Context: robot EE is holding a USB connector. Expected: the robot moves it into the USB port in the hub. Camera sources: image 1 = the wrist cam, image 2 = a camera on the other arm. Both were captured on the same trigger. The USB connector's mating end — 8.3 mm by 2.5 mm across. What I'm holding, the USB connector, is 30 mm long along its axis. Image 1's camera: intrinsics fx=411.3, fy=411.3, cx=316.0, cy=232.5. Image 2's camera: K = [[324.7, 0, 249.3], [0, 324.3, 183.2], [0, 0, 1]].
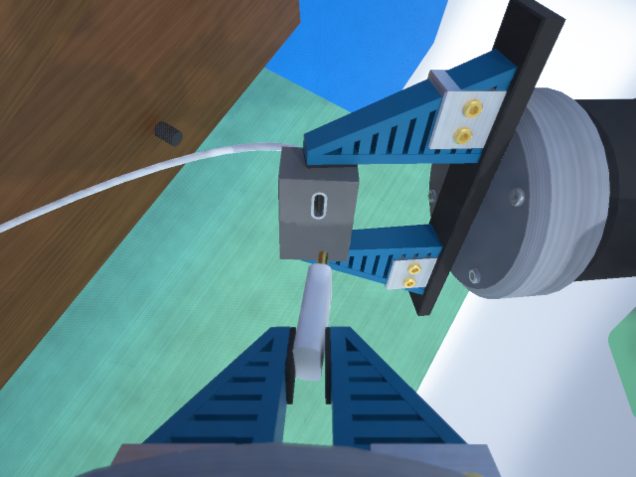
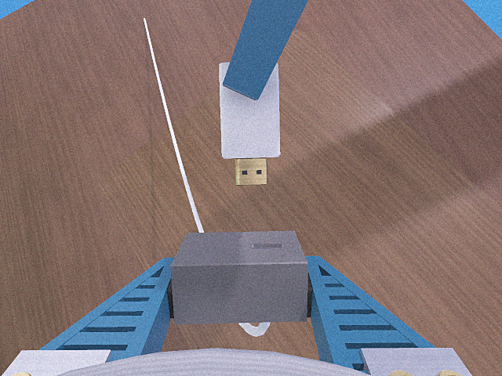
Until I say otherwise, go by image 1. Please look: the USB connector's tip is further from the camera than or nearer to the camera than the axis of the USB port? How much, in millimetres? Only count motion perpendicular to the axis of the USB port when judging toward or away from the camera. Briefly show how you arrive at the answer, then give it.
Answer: Image 1: tip at (323, 260), USB port at (318, 206)
Image 2: tip at (251, 185), USB port at (267, 245)
Let g be the gap along the axis, d the offset away from image 1's camera, and s the offset to the right in image 1
s ≈ 1.4 mm
In image 1 it looks 14.5 mm out along the axis: 0.66 g + 0.75 d - 0.01 s = 14.5
In image 2 it looks 15.3 mm out along the axis: 0.92 g - 0.05 d - 0.38 s = 15.3
Solving: g = 17.4 mm, d = 4.0 mm
Answer: 4.0 mm further
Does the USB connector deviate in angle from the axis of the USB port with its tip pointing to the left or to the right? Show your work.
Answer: Tip at (323, 260)
20 mm back along its center line: (313, 325)
If it were straight, that would be at (324, 325)
The difference has a component of 10.5 px to the left
At about 4.31 px/mm, that's 10.5 / 4.31 = 2.4 mm
Its rear end leans asin(2.4 / 20) = 7° that way, so its tip points to the right
Answer: right
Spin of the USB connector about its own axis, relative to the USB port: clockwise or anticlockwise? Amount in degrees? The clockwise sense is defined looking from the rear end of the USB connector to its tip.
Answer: 4° anticlockwise
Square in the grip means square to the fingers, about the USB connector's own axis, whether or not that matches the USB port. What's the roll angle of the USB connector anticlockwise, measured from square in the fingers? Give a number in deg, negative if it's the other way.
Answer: 0
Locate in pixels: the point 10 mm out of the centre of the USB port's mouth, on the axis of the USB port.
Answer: (318, 230)
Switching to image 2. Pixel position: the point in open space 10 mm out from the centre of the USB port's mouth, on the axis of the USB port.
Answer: (267, 210)
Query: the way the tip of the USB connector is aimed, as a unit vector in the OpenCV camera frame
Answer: [0.03, 1.00, 0.08]
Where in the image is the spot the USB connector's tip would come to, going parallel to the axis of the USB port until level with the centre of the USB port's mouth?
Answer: (252, 248)
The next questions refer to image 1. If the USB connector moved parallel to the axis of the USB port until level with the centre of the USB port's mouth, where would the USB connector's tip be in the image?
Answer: (323, 216)
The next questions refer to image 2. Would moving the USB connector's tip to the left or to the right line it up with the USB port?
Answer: right
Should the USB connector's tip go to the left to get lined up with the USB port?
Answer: no
